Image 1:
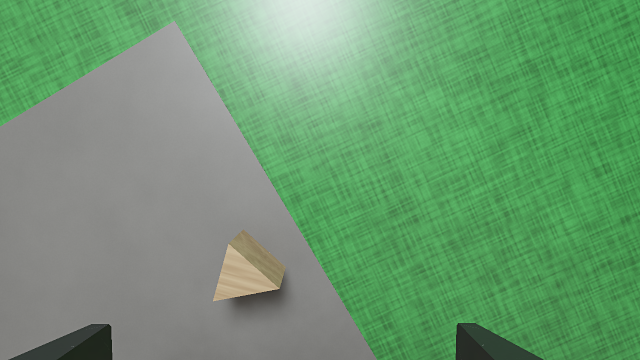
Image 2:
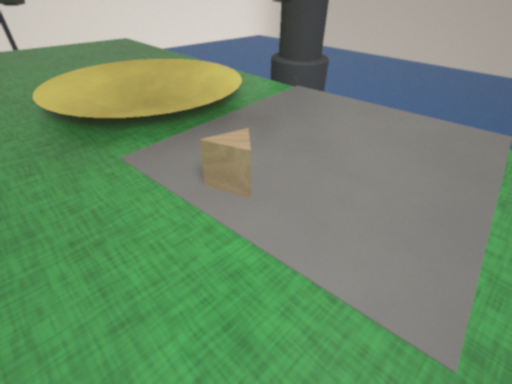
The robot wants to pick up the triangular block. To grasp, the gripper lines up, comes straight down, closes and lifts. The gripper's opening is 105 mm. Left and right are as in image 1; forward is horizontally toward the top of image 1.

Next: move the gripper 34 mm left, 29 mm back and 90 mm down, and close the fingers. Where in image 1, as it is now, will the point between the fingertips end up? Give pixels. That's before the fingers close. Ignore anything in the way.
(240, 308)

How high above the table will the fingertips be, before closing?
16 mm

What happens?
The fingers miss it, and close on air.

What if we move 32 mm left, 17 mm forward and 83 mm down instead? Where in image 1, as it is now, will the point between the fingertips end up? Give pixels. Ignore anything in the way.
(239, 231)

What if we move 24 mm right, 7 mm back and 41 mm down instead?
(350, 308)

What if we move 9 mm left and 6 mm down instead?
(259, 333)

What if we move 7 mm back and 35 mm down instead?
(292, 313)

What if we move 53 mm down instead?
(295, 281)

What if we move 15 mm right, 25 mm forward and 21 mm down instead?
(330, 244)

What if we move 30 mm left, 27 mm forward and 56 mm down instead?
(230, 222)
